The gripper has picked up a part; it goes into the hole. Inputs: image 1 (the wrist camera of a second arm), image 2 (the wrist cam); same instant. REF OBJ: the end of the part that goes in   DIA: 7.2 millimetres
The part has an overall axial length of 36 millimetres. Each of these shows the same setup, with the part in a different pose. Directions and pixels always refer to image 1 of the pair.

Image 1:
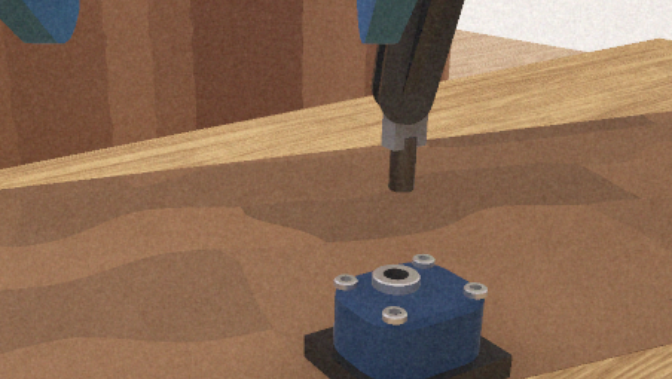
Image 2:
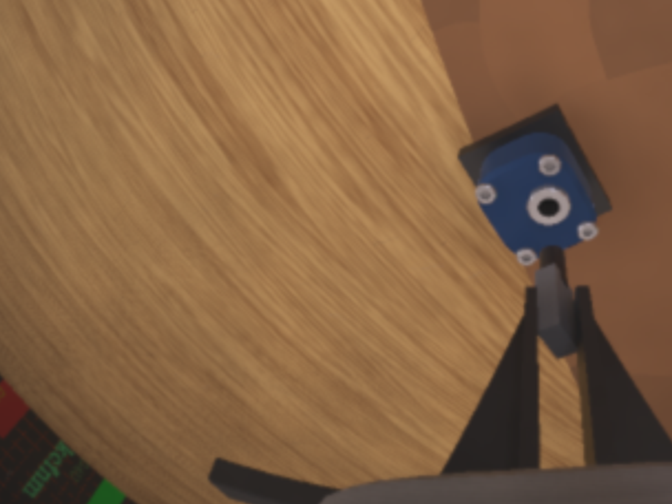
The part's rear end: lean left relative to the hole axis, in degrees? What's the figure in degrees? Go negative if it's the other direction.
0
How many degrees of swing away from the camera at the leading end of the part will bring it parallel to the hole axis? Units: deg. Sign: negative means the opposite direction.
0
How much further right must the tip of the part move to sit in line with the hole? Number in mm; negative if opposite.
0.0
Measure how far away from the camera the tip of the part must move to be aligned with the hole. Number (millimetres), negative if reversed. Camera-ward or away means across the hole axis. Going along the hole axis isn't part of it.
0.0
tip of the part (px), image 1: (401, 188)
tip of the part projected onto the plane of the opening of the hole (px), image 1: (396, 274)

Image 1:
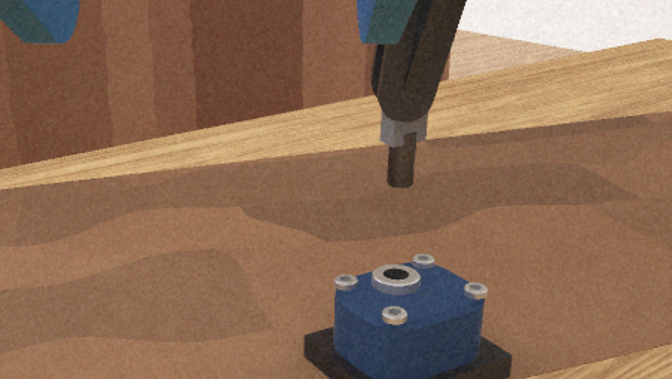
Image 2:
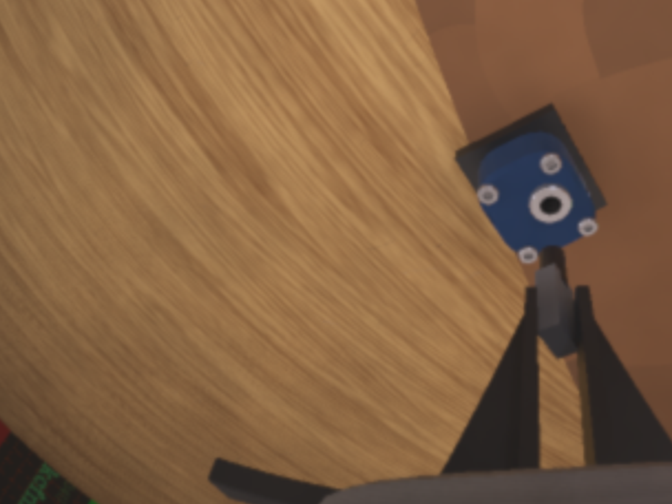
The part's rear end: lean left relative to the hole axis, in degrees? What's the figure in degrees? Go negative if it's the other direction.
-1
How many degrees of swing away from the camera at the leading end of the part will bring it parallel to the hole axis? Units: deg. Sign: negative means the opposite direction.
-5
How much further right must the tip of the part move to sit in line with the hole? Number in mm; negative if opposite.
0.4
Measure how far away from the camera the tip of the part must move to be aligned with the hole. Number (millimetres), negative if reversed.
3.4
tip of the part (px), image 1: (399, 183)
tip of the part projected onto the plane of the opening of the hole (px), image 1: (394, 279)
